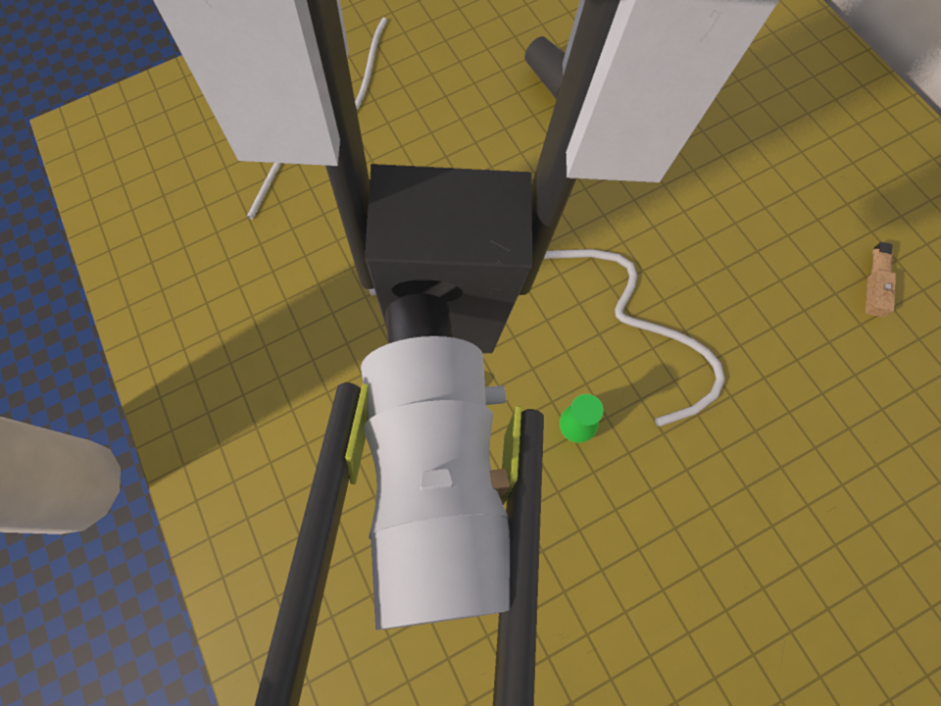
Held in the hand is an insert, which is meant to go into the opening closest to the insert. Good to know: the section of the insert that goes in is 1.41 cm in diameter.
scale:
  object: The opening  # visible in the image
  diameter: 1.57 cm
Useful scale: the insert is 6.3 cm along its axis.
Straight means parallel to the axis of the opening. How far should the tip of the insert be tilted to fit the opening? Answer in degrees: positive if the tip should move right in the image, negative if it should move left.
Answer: +7°

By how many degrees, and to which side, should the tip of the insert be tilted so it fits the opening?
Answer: 7° to the right

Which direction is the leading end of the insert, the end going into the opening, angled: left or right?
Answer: left

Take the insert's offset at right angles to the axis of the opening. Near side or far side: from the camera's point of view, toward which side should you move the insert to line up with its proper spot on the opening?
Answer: Near side

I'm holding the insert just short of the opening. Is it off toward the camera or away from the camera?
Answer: It's off away from the camera.

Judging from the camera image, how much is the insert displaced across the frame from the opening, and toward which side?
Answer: 2.1 mm toward the left

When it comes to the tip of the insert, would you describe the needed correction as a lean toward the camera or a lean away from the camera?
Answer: Toward
